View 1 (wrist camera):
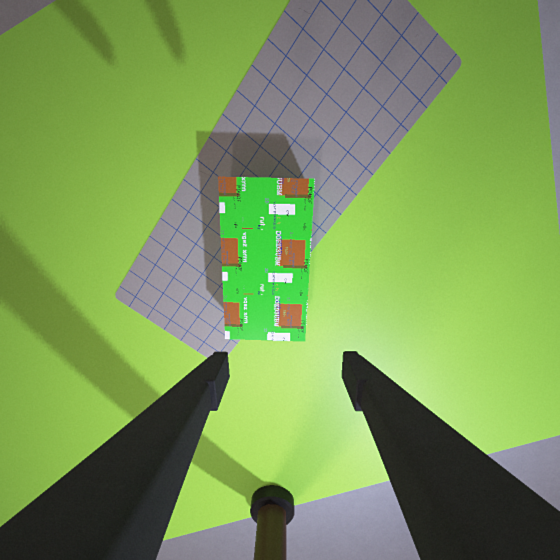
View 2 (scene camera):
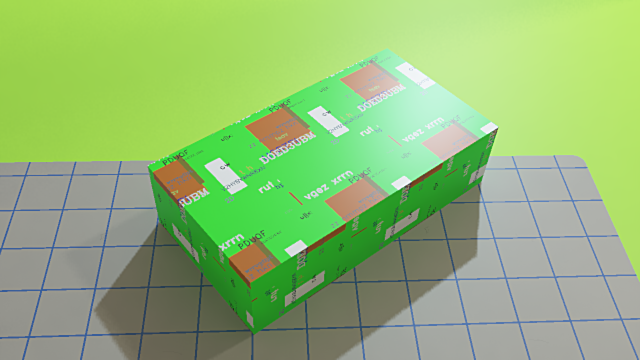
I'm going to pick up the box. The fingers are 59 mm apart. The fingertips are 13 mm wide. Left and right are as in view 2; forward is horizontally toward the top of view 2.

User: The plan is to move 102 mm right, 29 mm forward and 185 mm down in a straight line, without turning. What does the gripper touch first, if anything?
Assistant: The box
